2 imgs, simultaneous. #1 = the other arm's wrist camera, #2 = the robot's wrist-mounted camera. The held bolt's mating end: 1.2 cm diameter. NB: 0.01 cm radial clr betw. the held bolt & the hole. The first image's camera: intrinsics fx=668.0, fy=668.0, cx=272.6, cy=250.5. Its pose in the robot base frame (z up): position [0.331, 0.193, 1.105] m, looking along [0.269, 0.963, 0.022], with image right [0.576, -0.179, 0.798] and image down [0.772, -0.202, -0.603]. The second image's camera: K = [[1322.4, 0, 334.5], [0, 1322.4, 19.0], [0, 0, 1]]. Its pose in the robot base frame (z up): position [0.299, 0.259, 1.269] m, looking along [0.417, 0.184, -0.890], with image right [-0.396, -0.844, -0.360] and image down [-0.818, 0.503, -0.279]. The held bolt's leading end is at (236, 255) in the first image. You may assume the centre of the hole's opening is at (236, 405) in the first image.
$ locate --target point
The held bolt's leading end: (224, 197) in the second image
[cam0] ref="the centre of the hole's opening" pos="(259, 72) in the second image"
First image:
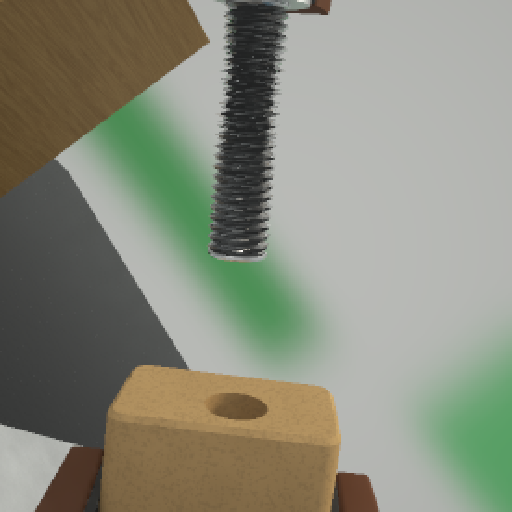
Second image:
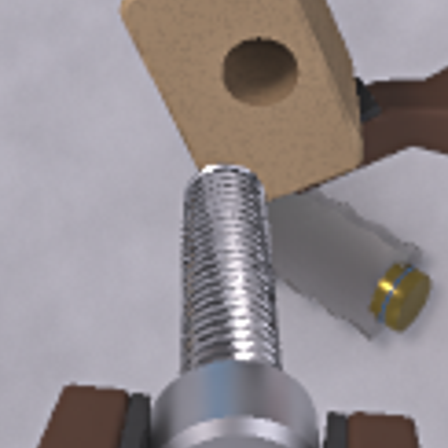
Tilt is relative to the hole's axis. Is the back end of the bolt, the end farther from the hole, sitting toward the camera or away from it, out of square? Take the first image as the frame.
Toward the camera
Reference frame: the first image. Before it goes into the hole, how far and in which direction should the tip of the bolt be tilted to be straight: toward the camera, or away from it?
2.4° toward the camera
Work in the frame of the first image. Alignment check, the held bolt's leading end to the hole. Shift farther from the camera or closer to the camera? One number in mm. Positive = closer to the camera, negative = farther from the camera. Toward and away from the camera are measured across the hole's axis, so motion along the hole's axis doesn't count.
+7
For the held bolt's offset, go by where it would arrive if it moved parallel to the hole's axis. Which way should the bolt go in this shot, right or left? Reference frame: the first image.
It should go right.
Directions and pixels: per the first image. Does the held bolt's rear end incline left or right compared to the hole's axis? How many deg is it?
Left, 1.7°
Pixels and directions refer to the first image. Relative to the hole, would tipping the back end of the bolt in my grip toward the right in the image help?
Yes
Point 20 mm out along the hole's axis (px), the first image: (248, 305)
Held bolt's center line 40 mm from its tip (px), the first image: (254, 40)
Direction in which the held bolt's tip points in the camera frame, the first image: [-0.09, 0.97, 0.22]
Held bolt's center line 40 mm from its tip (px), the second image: (231, 387)
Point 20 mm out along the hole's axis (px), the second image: (258, 134)
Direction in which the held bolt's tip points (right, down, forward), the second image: [-0.09, -0.42, 0.90]
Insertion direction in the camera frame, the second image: [-0.04, -0.41, 0.91]
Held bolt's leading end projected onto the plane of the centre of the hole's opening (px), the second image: (230, 104)
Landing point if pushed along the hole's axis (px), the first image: (221, 390)
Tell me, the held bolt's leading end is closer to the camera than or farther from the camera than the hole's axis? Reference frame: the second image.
Farther
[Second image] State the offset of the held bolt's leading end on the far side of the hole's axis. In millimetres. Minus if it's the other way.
+6
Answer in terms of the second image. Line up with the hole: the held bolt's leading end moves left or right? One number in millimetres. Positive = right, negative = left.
+4
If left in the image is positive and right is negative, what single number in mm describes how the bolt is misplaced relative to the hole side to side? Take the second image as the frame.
+4 mm
